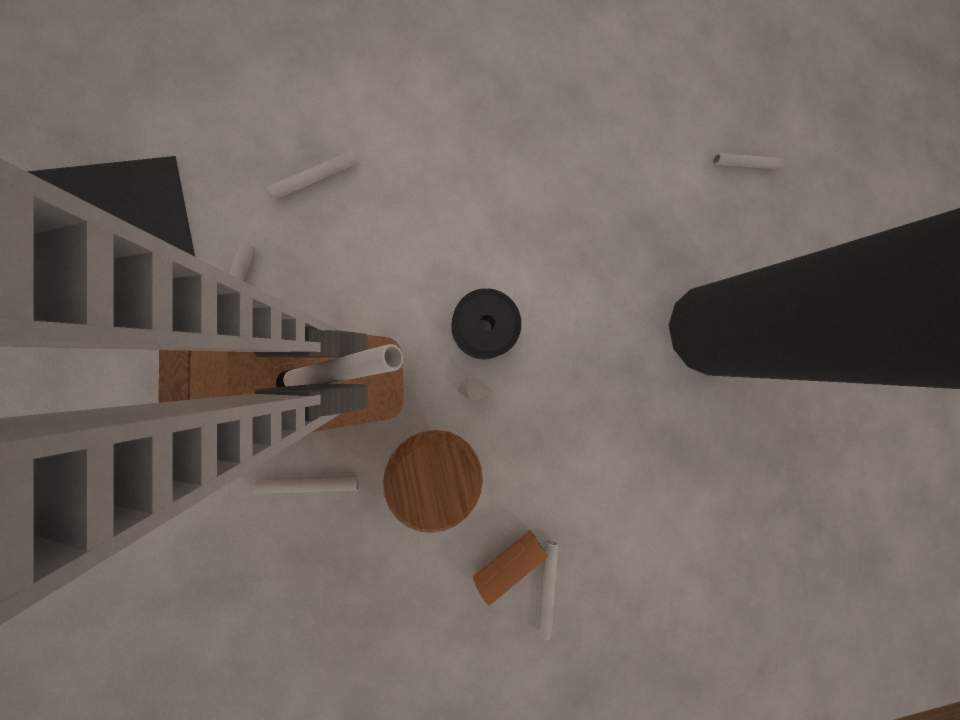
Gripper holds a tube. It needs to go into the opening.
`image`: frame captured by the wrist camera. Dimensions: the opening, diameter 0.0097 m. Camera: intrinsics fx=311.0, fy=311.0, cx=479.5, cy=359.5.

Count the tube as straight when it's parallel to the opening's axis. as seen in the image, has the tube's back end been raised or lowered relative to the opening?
it's been raised.
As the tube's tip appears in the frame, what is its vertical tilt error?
Tip tilted down
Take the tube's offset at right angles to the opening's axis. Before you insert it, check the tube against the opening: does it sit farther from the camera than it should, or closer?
Closer
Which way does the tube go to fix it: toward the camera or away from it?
Away from the camera, 1.3 mm.
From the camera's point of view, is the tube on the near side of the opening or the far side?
The near side.
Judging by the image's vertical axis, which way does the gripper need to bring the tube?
Down
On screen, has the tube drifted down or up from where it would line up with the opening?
Up
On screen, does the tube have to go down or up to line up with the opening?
Down
